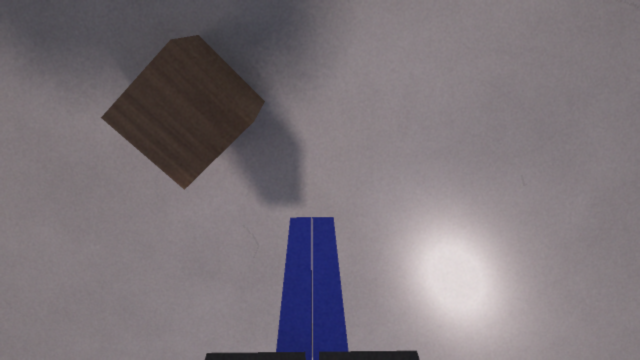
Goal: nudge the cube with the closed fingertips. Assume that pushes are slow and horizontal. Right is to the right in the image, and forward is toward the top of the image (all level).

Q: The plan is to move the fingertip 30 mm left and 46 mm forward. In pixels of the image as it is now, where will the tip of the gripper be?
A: (198, 99)

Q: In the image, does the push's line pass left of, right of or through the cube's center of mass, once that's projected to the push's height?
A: Right of it

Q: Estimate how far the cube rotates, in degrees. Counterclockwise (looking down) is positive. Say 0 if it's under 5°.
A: 47
